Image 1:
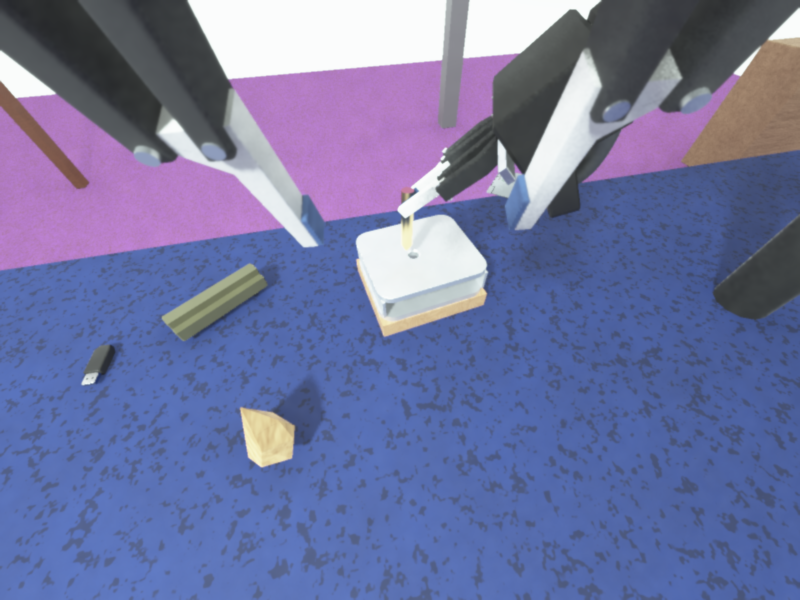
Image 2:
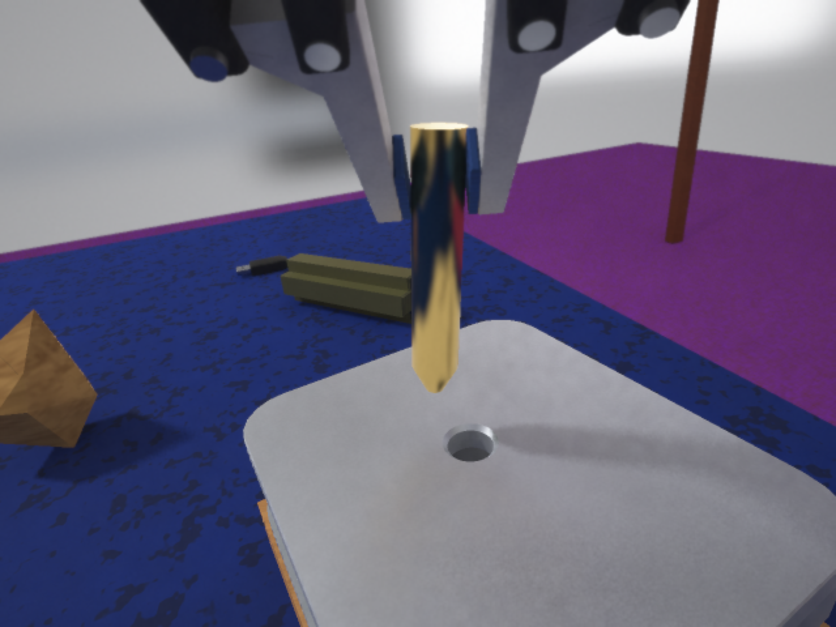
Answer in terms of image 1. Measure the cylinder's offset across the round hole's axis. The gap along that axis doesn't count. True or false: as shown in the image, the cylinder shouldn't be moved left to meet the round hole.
True
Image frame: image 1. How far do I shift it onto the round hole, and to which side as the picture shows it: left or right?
8 mm to the right
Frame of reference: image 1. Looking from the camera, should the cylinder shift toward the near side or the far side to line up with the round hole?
Far side
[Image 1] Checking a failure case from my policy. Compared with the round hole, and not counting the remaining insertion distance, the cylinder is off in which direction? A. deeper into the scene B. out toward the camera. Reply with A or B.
B
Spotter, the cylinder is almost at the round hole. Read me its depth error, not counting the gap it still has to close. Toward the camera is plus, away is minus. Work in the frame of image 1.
+7 mm
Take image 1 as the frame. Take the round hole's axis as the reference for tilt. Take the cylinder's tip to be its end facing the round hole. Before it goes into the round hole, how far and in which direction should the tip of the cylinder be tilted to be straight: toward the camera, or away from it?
5° away from the camera
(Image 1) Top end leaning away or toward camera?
away
